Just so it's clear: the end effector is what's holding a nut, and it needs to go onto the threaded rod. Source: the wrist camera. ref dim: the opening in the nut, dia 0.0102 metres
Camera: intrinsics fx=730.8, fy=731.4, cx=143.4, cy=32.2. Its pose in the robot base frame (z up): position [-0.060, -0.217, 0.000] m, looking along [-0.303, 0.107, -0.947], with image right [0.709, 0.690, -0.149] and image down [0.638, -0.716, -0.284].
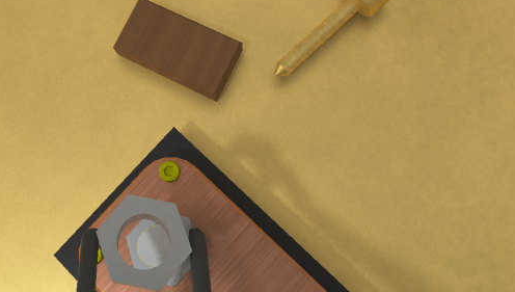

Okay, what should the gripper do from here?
Tilt the nut's back end 9 degrees left and 5 degrees toward the bottom of the picture, pivoting on its leading end. Then slide it straight on.

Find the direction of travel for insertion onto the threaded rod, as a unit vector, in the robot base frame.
[0.00, 0.00, -1.00]

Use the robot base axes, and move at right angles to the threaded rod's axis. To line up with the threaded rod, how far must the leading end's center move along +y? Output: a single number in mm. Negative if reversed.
0.0

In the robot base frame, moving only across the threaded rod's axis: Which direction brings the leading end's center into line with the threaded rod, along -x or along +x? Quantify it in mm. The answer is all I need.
+x, 0.1 mm
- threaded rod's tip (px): [157, 246]
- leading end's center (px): [143, 245]
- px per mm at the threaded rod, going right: 4.4
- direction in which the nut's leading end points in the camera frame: [0.00, 0.36, 0.93]

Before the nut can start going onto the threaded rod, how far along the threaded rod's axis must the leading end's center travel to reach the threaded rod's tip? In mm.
Can't tell exactly from nearly end-on: roughly 7 to 25 mm. A look from the side would help.
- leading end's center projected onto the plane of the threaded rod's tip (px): [157, 246]
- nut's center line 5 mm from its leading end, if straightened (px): [140, 245]
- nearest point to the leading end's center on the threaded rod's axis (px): [144, 245]
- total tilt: 10 degrees
